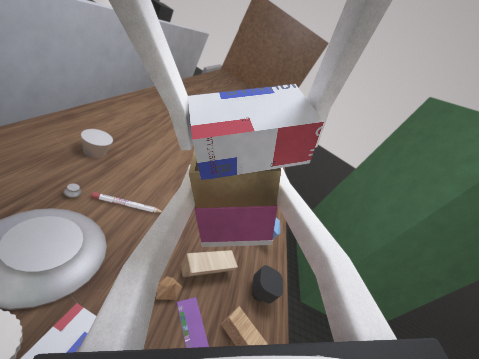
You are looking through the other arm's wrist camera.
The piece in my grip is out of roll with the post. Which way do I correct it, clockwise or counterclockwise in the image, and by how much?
Clockwise, by 10°.

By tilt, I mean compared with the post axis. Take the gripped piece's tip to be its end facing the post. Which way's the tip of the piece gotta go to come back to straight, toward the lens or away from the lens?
Toward

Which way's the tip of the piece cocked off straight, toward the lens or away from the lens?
Away

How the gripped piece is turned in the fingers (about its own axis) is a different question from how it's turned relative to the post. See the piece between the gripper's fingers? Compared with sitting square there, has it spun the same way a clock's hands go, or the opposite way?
It has spun the opposite way to a clock's hands, by 10°.

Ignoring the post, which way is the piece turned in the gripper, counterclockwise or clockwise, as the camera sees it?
It's turned counterclockwise in the gripper.

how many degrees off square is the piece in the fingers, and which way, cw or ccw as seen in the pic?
10° ccw

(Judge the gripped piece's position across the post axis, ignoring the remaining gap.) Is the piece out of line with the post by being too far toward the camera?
Yes

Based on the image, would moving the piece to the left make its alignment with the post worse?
No

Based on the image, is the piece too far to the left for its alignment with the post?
No
